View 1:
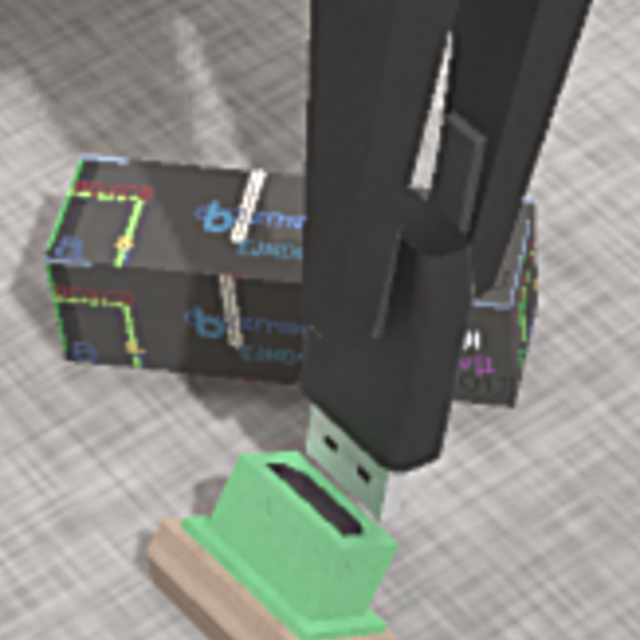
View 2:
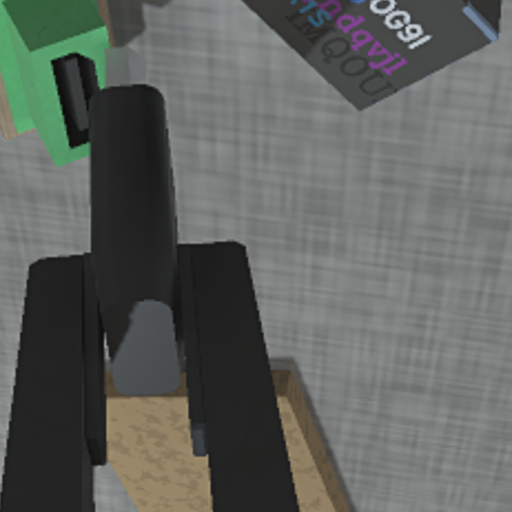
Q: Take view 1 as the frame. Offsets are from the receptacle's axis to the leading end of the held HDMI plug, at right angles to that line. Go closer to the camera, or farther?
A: Closer.
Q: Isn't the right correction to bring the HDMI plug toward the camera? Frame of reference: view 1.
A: Yes
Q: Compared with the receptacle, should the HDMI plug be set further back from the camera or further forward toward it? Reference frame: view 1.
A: Further forward
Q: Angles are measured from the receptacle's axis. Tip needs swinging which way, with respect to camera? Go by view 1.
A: Toward the camera.
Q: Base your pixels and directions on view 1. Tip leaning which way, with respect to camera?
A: Away from the camera.
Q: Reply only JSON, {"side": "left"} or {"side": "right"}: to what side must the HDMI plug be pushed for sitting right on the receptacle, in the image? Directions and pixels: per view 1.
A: {"side": "left"}
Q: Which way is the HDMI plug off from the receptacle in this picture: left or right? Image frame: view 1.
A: right
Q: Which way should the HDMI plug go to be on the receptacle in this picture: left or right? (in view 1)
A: left
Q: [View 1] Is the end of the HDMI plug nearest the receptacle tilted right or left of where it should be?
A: right
